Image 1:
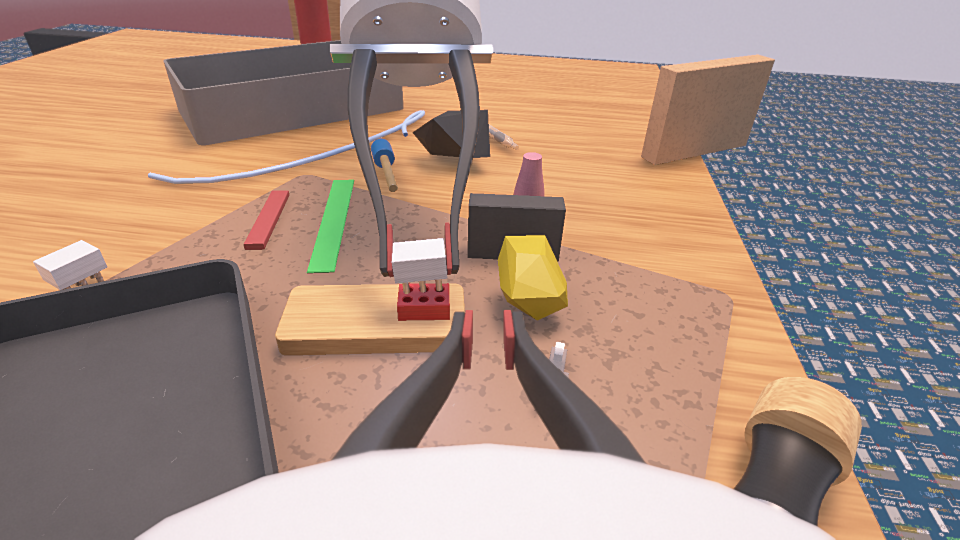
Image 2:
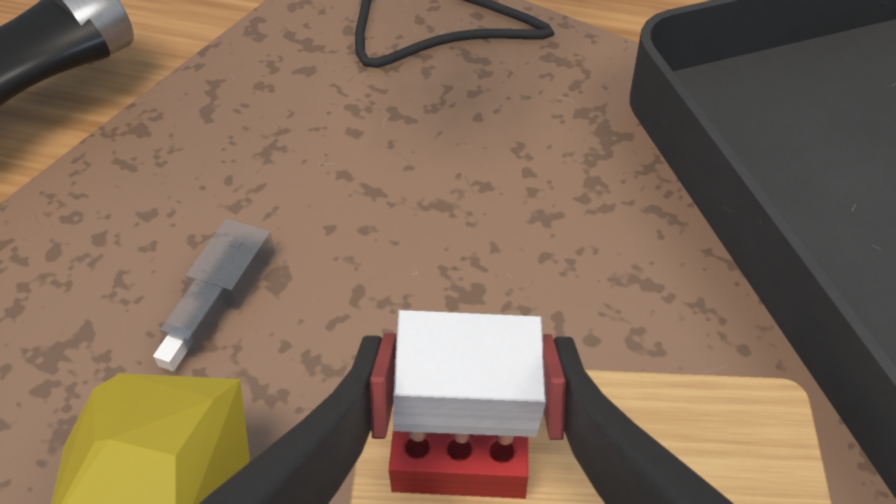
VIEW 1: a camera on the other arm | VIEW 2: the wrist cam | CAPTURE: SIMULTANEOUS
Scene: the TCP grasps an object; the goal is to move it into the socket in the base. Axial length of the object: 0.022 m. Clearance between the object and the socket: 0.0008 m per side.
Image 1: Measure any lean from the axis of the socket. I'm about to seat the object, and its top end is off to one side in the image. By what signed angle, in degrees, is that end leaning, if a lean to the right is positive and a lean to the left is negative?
-4.0°

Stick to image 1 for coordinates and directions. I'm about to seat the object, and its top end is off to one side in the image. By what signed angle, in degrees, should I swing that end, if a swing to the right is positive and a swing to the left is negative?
4.0°

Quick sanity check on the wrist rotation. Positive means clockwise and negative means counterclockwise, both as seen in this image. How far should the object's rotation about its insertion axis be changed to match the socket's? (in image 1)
2.5°

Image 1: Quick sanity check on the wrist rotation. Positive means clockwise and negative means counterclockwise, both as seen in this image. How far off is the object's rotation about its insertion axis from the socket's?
-2.5°

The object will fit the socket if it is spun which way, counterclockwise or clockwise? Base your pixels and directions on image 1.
clockwise
